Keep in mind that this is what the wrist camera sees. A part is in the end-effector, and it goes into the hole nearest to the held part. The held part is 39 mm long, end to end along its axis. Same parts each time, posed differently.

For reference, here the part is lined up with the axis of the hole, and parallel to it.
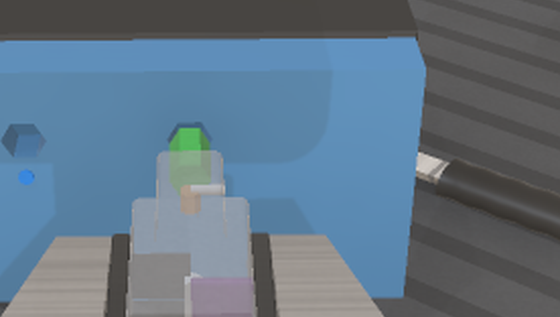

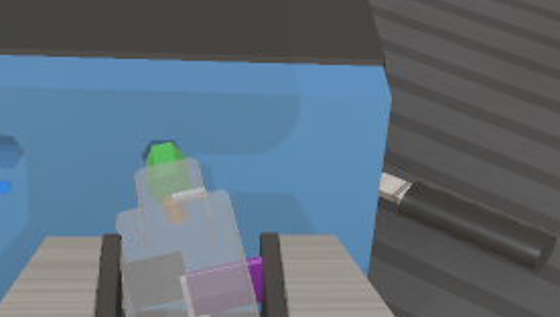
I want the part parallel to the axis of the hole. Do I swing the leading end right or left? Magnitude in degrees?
right, 5°

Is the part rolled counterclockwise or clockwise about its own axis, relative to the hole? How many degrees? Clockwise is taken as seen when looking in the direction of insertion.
counterclockwise, 13°

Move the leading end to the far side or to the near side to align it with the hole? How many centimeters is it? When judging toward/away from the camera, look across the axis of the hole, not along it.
far side, 0.29 cm

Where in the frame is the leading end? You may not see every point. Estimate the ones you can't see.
(165, 158)

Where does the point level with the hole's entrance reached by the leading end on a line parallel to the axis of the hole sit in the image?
(165, 137)

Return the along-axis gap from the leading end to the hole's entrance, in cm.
0.51 cm
